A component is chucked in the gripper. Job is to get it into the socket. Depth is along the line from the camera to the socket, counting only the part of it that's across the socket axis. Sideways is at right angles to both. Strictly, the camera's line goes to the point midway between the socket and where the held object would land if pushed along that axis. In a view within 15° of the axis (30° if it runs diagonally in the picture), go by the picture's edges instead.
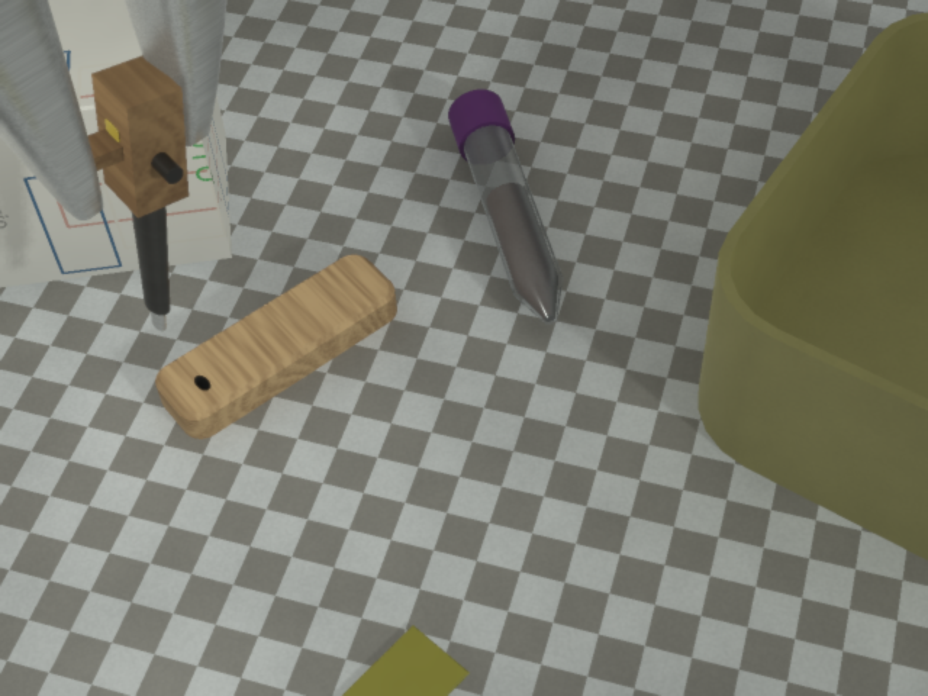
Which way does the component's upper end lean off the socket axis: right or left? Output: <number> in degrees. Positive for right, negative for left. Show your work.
Leading end at (159, 324)
50 mm back along its center line: (141, 137)
If it were straight, that would be at (102, 156)
The difference has a component of 43.0 px right
At about 5.48 px/mm, that's 43.0 / 5.48 = 7.8 mm
Its upper end leans asin(7.8 / 50) = 9° that way, so its leading end points left
=> 9
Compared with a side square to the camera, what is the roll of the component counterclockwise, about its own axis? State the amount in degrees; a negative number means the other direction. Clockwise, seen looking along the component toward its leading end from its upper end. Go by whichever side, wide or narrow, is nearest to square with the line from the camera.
28
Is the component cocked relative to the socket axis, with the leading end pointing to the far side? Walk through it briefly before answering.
If it were straight, the component would be seen about 41° from end-on
It's seen about 45° from end-on
Its upper end leans 45 - 41 = 4° to the far side, so its leading end points to the near side
=> no
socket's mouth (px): (202, 383)
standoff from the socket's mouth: 25.1 mm
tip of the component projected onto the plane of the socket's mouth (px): (182, 393)
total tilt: 10 degrees
